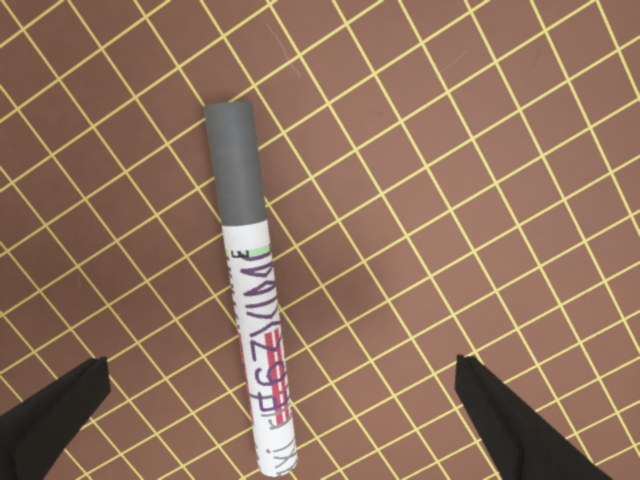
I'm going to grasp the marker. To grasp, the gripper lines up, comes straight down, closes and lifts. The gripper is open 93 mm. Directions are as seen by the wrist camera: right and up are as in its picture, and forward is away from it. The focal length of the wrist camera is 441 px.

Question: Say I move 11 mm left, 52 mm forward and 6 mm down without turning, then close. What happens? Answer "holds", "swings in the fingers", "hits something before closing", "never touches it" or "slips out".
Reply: holds
